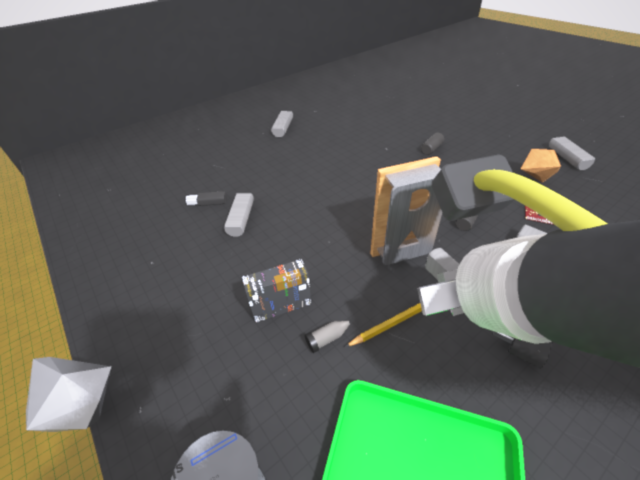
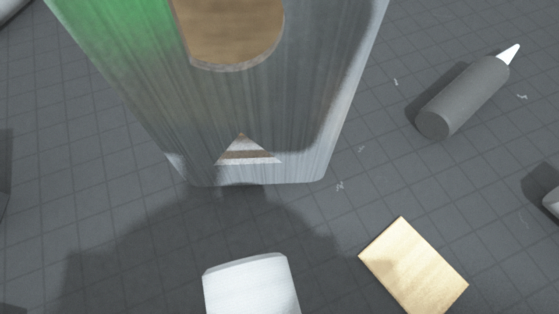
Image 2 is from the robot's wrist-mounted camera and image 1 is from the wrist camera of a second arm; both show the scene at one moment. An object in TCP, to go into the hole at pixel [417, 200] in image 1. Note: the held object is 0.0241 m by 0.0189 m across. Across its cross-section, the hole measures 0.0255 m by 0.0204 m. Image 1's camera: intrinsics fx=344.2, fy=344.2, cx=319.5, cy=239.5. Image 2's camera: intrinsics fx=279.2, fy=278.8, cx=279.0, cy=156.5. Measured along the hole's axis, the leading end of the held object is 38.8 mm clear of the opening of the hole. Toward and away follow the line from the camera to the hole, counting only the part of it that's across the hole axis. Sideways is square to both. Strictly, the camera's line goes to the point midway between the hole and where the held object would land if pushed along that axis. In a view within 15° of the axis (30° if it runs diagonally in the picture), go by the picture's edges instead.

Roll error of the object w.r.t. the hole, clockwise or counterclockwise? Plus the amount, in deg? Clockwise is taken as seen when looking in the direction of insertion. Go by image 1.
Counterclockwise, 1°
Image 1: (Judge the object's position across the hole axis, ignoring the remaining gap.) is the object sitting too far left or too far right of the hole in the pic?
too far left
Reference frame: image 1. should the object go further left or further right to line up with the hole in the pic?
further right
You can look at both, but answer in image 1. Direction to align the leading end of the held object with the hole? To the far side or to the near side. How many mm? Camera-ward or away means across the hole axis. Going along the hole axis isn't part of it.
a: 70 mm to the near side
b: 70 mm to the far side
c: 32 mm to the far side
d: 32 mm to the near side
d
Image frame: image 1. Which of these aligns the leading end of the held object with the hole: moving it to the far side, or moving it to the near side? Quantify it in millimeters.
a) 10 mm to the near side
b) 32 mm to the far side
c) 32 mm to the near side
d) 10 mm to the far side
c
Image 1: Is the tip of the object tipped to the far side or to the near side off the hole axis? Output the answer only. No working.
Near side
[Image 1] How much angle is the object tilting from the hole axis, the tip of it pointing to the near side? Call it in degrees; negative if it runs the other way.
8
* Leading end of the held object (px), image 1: (431, 257)
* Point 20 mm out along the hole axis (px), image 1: (428, 213)
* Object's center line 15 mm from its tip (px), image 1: (443, 267)
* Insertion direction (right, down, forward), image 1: [-0.30, -0.66, 0.69]
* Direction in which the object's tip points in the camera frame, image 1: [-0.49, -0.61, 0.62]
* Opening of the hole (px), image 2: (216, 22)
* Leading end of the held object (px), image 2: (238, 265)
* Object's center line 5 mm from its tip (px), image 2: (242, 286)
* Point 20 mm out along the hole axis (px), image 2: (209, 109)
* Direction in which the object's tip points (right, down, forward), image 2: [-0.26, -0.87, 0.42]
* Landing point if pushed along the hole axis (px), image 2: (241, 133)
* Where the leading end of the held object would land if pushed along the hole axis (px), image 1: (411, 230)
